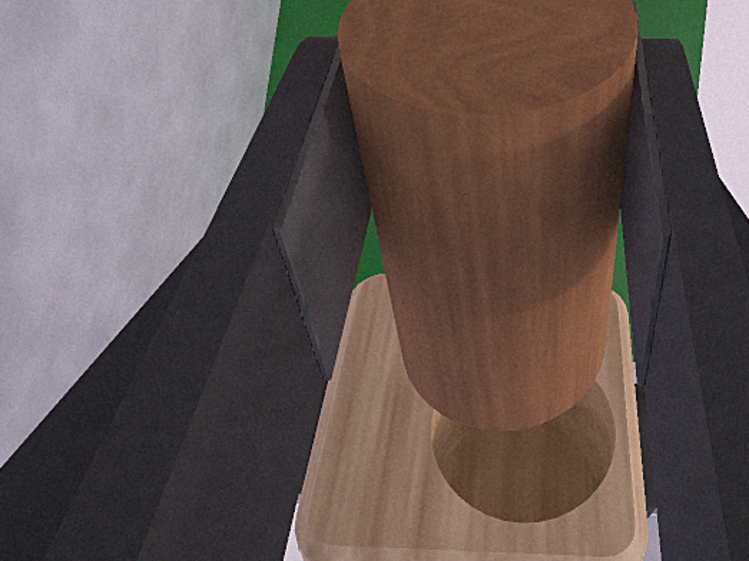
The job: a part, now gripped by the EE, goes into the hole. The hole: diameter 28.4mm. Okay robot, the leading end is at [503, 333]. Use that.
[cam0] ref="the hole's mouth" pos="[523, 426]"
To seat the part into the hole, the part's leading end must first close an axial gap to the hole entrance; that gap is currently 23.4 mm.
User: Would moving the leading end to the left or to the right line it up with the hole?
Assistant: Right
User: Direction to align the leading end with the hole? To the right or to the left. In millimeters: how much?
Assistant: 3.8 mm right
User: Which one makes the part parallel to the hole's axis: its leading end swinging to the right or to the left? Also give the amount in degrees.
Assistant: 3.2 degrees left
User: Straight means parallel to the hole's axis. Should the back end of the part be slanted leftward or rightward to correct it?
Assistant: It should be slanted rightward.
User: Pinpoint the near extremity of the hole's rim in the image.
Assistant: [518, 522]
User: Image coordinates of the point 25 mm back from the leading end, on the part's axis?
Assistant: [497, 206]
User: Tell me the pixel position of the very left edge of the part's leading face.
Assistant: [403, 329]
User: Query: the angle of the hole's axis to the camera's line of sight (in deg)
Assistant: 27.6
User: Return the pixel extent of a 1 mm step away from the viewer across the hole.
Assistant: 6.2
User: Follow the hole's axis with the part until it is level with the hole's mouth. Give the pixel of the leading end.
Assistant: [499, 420]
